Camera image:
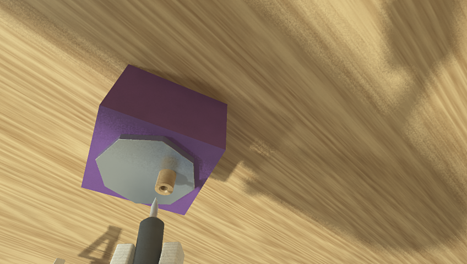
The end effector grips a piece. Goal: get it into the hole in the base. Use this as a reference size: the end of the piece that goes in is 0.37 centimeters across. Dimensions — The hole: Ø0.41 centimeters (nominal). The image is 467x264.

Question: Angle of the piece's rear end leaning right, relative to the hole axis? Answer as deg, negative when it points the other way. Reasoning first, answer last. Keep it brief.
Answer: Tip at (155, 197)
30 mm back along its center line: (148, 252)
If it were straight, that would be at (140, 251)
The difference has a component of 7.2 px right
At about 2.28 px/mm, that's 7.2 / 2.28 = 3.2 mm
Its rear end leans asin(3.2 / 30) = 6° that way, so its tip points left
So: +6
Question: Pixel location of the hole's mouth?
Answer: (163, 189)
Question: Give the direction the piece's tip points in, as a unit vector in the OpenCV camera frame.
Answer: [-0.11, -0.62, 0.77]
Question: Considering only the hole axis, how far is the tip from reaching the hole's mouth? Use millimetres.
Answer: 7.1 mm
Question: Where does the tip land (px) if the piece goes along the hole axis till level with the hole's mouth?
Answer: (158, 187)
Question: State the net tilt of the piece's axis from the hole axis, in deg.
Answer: 6°
